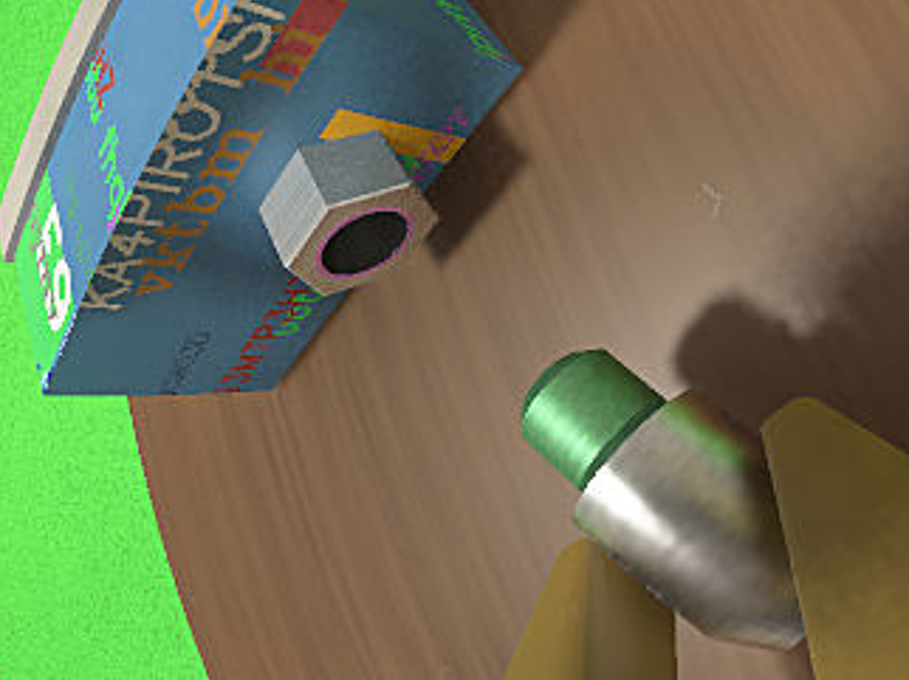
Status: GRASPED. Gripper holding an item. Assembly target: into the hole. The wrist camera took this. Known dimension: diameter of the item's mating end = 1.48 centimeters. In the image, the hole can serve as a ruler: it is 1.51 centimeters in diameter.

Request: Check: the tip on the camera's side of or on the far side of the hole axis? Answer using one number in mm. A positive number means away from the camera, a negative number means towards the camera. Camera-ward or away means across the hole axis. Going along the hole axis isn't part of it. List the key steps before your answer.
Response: Tip at (553, 384), hole at (365, 244)
Gap along the axis ≈ 37.3 mm
Pushed straight in, it lands at (410, 171)
Its miss has a component of 39.6 px towards the camera
Scale that way ≈ 3.7 px/mm
Offset = 39.6 / 3.7 = 10.7 mm
Final answer: -10.7
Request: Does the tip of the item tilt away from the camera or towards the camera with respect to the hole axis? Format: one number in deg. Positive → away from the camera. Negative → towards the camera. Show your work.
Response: If it were straight, the item would be seen about 74° from end-on
It's seen about 69° from end-on
Its rear end leans 74 - 69 = 5° towards the camera, so its tip points away from the camera
Final answer: 5
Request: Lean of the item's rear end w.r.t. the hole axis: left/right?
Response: right
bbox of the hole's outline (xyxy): [320, 210, 408, 275]
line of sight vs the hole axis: 58°
